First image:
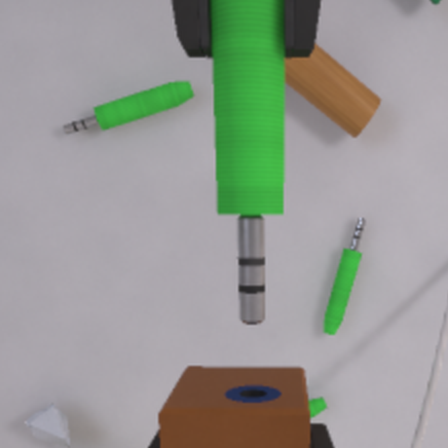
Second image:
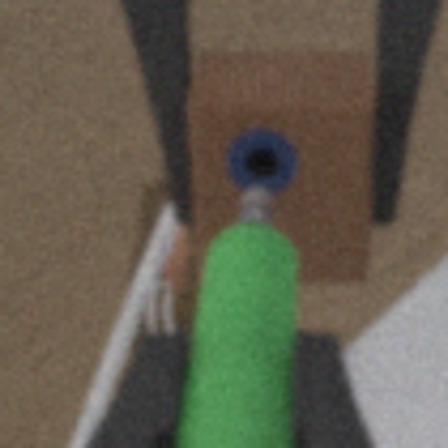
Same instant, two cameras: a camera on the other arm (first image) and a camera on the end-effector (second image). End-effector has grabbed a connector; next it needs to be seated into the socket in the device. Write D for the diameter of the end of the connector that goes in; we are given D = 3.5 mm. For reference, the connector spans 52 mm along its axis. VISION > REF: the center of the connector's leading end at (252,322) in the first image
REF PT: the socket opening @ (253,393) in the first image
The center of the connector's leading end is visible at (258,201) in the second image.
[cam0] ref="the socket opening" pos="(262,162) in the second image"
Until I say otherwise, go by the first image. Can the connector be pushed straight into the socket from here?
Yes. It's lined up and straight, so guide it straight in.
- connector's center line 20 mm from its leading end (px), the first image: (250,163)
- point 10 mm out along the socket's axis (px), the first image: (252,324)
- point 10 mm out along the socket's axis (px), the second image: (258,200)
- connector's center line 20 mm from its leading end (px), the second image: (249,295)
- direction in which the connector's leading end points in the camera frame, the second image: [0.00, -0.53, 0.85]
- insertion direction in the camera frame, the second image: [0.00, -0.53, 0.85]
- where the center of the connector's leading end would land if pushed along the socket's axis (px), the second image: (262,162)
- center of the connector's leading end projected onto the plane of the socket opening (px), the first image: (253,393)
